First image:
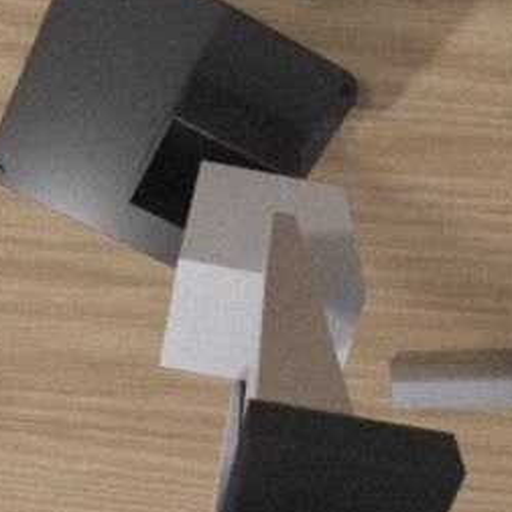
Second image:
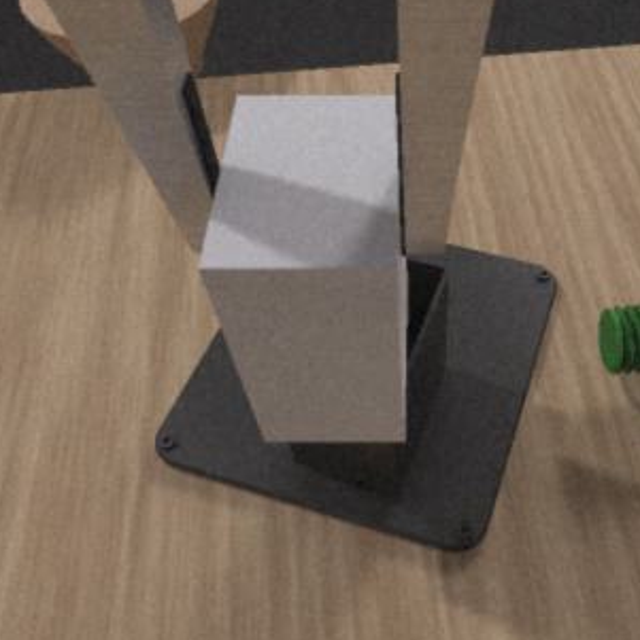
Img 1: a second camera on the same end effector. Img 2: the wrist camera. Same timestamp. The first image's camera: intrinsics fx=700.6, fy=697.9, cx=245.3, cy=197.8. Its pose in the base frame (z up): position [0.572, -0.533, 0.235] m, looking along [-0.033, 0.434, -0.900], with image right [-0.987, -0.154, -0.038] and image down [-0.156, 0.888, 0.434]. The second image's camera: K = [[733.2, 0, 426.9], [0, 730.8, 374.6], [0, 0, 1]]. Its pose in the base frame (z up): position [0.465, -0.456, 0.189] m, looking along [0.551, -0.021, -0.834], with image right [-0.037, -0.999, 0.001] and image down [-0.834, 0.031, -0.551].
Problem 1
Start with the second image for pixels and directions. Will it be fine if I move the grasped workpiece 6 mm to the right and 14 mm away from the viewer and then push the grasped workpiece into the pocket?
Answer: Not yet. Twist the grasped workpiece 17.8 degrees clockwise, as seen from its tail end. Then make that move, and slide it straight in.
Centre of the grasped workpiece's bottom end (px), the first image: (262, 218)
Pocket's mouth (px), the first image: (214, 194)
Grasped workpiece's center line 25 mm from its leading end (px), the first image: (261, 262)
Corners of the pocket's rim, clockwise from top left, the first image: (173, 118), (302, 186), (252, 263), (128, 202)
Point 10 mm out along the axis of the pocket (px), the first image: (211, 209)
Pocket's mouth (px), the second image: (360, 316)
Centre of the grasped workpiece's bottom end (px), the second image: (341, 361)
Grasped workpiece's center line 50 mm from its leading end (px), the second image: (312, 195)
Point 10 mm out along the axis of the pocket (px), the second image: (357, 289)
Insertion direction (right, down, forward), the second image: [0.00, 0.55, 0.83]
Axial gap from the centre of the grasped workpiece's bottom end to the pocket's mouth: 3 mm
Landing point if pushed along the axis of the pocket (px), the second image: (342, 368)
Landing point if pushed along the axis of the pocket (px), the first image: (262, 214)
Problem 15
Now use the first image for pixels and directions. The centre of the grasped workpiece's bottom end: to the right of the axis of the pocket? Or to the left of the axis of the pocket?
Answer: Right
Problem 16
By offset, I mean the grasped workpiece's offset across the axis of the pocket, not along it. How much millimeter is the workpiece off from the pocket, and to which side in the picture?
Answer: 15 mm to the right
